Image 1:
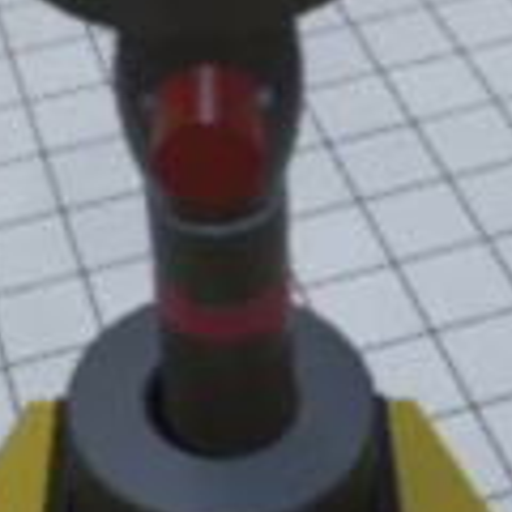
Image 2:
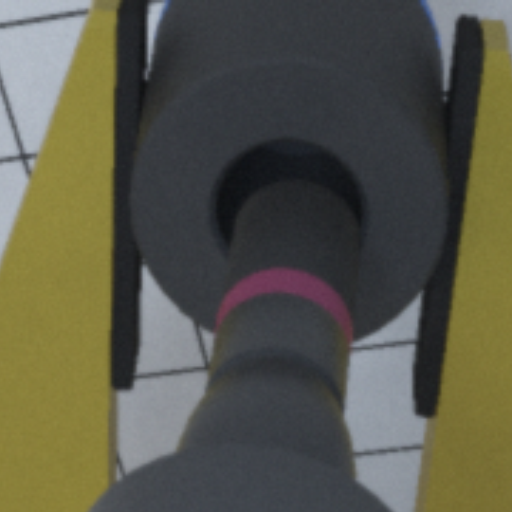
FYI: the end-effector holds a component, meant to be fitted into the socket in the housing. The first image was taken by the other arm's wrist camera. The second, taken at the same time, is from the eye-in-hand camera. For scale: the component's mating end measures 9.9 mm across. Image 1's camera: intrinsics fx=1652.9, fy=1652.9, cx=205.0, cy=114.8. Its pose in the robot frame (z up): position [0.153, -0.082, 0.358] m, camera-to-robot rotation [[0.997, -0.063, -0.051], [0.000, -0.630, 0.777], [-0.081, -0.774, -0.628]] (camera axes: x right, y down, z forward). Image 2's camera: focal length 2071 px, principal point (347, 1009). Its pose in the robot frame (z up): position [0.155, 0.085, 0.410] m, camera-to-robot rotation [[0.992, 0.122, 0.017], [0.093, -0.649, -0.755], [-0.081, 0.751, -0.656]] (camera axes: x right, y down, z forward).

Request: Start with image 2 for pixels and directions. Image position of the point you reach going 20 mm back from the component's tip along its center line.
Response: (277, 383)
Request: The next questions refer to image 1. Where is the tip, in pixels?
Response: (231, 409)
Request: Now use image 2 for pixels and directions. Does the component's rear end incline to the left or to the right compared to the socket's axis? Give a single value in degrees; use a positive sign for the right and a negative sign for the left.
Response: -2
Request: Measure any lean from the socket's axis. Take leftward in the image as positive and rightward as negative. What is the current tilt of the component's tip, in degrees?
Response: -2°
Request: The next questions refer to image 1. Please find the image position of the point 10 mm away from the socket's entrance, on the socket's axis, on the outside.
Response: (220, 307)
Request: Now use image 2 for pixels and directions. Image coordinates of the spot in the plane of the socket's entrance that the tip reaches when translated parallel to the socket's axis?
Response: (297, 235)
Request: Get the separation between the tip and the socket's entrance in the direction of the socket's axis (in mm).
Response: 0.3
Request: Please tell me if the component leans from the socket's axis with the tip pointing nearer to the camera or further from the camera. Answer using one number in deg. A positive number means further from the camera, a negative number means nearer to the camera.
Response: 0
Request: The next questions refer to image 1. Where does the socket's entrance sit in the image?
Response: (220, 397)
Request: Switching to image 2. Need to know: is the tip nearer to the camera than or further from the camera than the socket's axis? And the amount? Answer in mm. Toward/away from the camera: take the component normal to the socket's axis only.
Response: 1.5 mm further
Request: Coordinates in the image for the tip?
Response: (297, 237)
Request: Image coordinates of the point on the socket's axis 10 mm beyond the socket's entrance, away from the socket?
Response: (284, 286)
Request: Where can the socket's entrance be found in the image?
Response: (288, 216)
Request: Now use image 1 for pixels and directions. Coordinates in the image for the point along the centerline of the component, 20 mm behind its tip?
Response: (218, 219)
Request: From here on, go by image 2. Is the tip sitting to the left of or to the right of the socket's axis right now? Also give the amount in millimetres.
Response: 0.8 mm right
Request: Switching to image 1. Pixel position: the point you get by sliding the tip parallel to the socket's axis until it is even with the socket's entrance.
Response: (231, 412)
